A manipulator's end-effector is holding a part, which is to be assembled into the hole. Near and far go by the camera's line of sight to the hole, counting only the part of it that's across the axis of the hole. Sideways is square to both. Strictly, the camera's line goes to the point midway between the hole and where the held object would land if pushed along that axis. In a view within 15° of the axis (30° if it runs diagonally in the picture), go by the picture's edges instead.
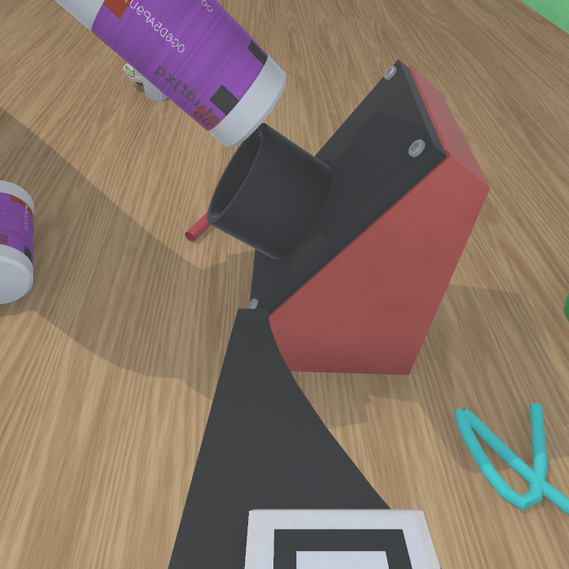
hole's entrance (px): [234, 173]
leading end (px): [257, 113]
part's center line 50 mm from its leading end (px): [161, 22]
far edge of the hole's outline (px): [228, 166]
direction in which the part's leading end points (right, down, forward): [0.71, 0.52, 0.47]
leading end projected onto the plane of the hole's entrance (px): [267, 119]
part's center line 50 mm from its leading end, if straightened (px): [151, 40]

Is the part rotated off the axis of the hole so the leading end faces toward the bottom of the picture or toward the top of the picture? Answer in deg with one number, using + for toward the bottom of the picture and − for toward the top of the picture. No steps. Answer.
9

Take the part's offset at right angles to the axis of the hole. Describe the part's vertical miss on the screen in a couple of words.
Too far up

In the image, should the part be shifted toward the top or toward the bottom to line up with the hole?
Toward the bottom

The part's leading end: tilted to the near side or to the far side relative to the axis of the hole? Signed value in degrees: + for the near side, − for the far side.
-2
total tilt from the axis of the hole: 9°
